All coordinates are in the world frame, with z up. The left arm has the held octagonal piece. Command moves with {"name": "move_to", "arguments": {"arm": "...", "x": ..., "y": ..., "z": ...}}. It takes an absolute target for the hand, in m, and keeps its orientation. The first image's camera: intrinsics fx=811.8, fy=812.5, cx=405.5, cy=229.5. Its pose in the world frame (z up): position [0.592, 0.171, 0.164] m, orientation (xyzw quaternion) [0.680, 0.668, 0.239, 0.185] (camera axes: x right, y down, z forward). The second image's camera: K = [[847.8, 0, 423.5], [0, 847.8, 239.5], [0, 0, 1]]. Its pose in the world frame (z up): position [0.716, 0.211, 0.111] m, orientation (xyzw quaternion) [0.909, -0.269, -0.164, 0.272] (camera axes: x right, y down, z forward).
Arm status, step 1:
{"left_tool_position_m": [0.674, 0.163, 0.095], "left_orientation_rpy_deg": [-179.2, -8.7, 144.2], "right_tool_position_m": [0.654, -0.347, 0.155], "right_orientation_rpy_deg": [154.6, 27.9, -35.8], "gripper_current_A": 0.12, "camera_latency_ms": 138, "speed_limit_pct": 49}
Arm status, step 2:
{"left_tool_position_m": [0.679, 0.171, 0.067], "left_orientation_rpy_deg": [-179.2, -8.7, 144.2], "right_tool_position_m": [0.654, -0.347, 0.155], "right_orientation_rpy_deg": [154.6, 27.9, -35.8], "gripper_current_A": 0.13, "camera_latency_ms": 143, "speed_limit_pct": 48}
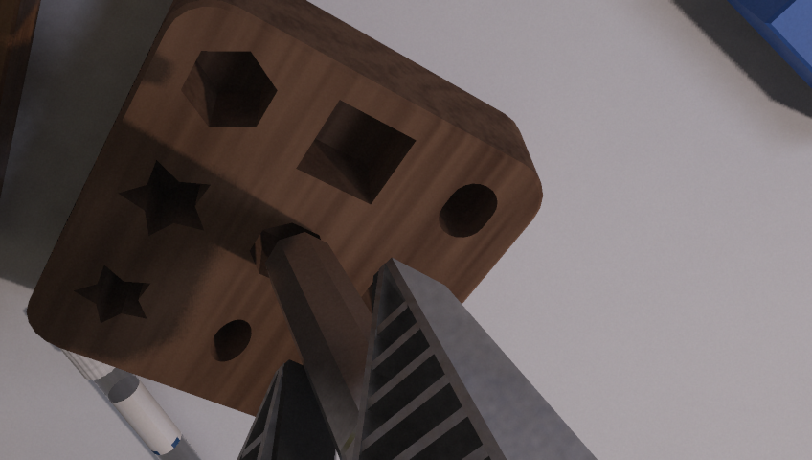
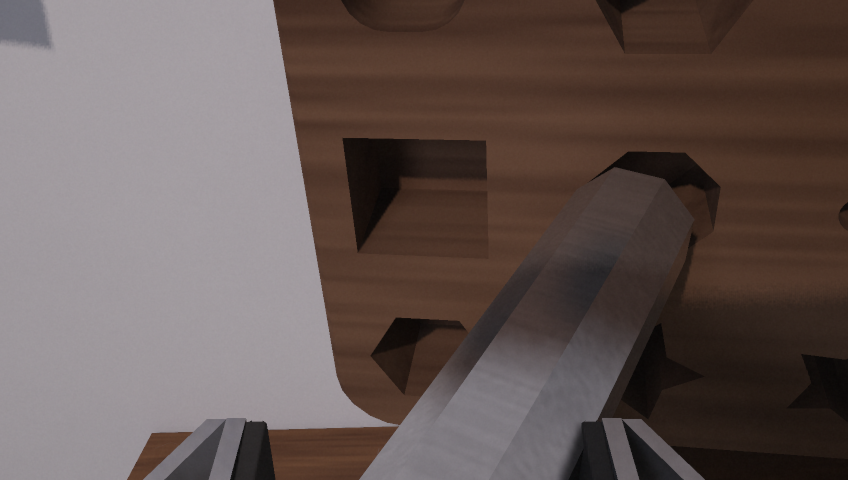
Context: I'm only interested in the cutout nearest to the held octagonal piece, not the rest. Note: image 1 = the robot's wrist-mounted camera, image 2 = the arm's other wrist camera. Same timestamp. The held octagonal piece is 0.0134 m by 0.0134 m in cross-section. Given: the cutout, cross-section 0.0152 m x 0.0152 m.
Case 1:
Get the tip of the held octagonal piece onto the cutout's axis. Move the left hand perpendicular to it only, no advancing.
{"name": "move_to", "arguments": {"arm": "left", "x": 0.680, "y": 0.168, "z": 0.067}}
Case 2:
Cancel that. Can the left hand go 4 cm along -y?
{"name": "move_to", "arguments": {"arm": "left", "x": 0.679, "y": 0.131, "z": 0.067}}
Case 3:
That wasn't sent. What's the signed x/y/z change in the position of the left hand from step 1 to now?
[0.005, 0.008, -0.028]
